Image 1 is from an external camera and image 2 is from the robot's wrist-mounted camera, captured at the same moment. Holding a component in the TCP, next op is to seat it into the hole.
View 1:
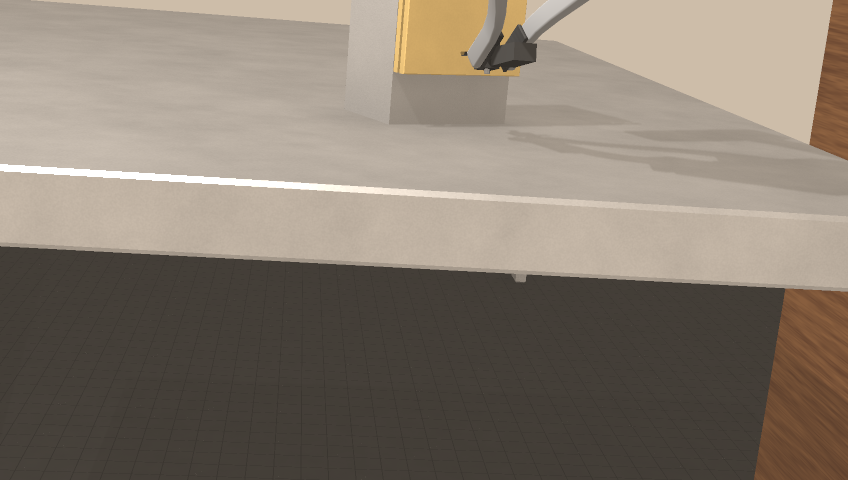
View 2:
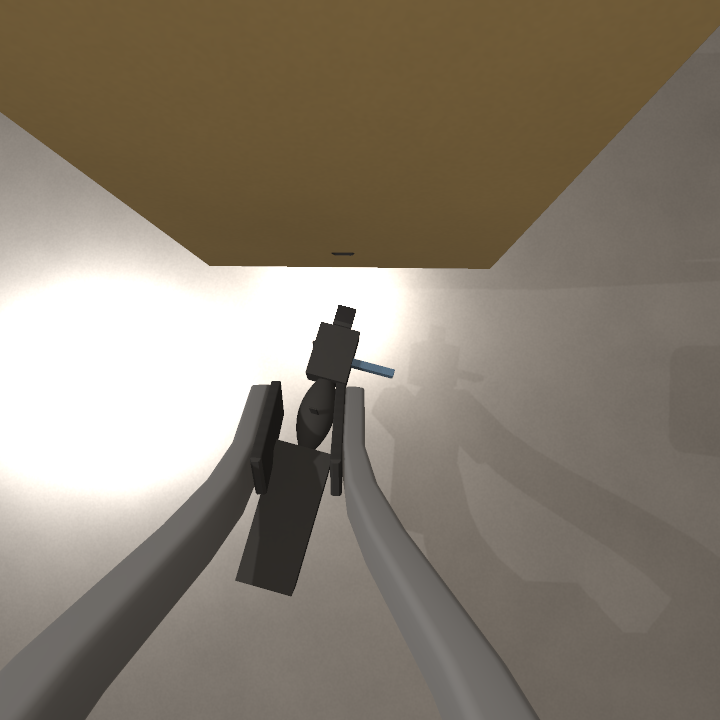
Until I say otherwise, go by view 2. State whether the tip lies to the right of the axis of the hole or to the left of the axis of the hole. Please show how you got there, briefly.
Tip at (347, 307), hole at (343, 254)
Gap along the axis ≈ 11.2 mm
Pushed straight in, it lands at (348, 259)
Its miss has a component of 5.8 px to the right
Scale that way ≈ 4.45 px/mm
Offset = 5.8 / 4.45 = 1.3 mm
Final answer: Right

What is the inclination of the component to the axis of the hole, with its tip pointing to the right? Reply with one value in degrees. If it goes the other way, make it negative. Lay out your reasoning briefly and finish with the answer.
Tip at (347, 307)
50 mm back along its center line: (280, 535)
If it were straight, that would be at (342, 532)
The difference has a component of 58.5 px to the left
At about 4.81 px/mm, that's 58.5 / 4.81 = 12.2 mm
Its rear end leans asin(12.2 / 50) = 14° that way, so its tip points to the right
Final answer: 14

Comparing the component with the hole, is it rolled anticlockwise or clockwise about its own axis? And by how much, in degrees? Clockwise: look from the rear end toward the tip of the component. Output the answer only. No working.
Clockwise, 3°

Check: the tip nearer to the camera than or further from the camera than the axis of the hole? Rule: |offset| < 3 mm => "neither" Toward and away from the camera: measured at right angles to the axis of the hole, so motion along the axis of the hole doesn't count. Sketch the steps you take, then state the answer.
View 2: tip at (347, 307), hole at (343, 254)
View 1: tip at (478, 64), hole at (464, 53)
Let g be the gap along the axis, d the offset away from view 2's camera, and s the offset to the right in view 2
s ≈ 1.3 mm
In view 2 it looks 11.8 mm out along the axis: 0.95 g + 0.3 d = 11.8
In view 1 it looks 3.6 mm across the axis (down is positive): 1.0 d - 0.07 s = 3.6
Solving: g = 11.3 mm, d = 3.7 mm
Final answer: Further

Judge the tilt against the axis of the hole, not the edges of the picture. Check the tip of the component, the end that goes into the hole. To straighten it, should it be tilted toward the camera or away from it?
Toward the camera

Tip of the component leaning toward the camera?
No
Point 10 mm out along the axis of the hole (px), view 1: (475, 56)
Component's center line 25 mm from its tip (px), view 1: (497, 59)
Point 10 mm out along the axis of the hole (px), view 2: (342, 298)
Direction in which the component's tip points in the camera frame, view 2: [0.26, -0.93, 0.26]
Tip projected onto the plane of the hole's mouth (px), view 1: (465, 61)

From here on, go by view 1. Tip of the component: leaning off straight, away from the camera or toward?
Away

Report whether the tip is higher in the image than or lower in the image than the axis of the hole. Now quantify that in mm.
Lower, 3.6 mm

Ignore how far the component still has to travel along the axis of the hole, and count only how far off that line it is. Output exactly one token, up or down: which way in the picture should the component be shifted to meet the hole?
up
